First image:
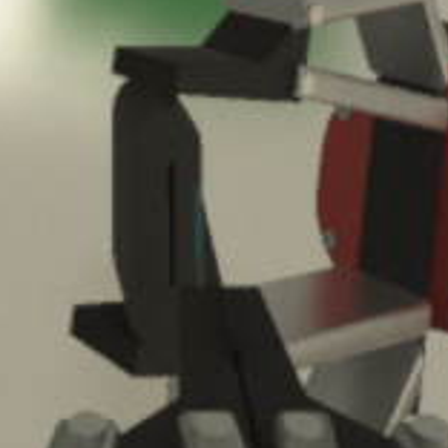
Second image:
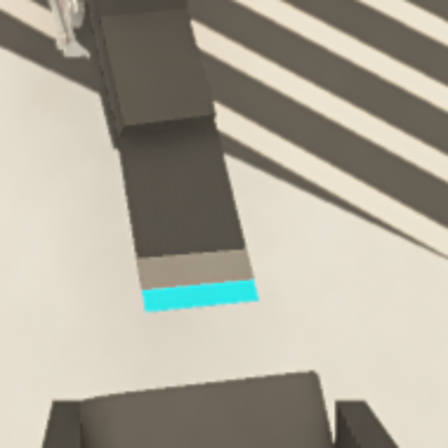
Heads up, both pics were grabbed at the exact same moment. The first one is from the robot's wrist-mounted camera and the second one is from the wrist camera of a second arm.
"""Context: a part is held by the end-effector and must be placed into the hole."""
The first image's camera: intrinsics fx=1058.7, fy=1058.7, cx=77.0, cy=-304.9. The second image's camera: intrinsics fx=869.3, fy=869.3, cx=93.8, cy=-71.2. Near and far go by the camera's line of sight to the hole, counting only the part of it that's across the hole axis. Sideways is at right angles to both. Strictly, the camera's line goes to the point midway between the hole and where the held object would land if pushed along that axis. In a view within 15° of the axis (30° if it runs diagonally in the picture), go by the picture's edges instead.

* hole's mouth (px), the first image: (171, 224)
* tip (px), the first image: (198, 248)
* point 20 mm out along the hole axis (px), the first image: (191, 269)
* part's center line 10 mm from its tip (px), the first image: (203, 272)
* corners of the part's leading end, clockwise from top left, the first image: (196, 186), (199, 186), (200, 310), (197, 310)
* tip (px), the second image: (203, 306)
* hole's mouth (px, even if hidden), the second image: (207, 384)
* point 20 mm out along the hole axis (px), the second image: (189, 271)
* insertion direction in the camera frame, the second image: [0.11, 0.85, -0.52]
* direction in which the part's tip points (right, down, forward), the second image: [0.14, 0.78, -0.61]
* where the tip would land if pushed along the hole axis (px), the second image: (215, 382)
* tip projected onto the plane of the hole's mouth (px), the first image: (185, 220)
